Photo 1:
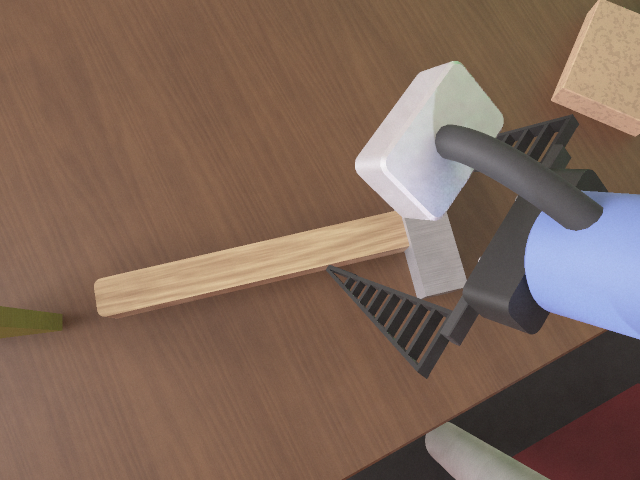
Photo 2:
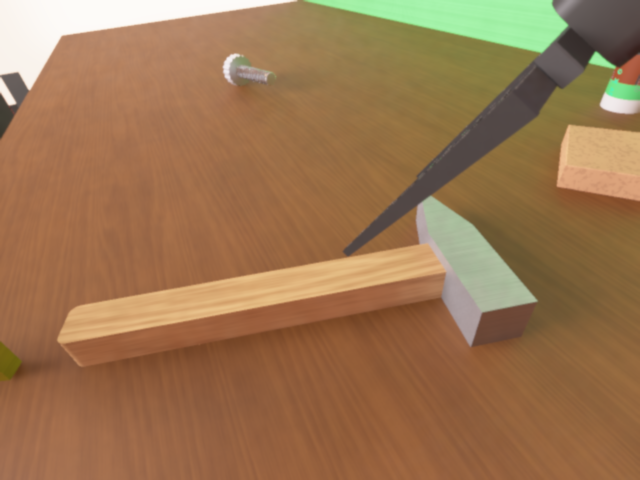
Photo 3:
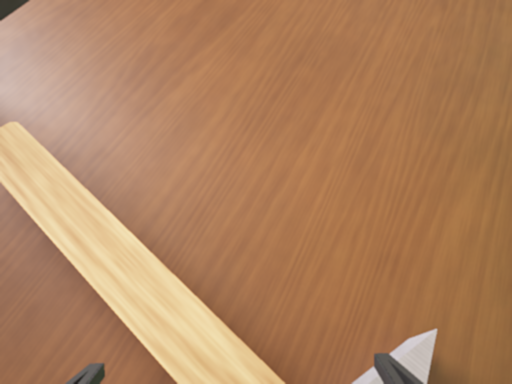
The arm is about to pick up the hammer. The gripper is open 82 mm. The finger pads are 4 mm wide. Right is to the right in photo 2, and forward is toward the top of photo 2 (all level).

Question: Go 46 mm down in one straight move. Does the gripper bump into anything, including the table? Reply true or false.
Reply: true
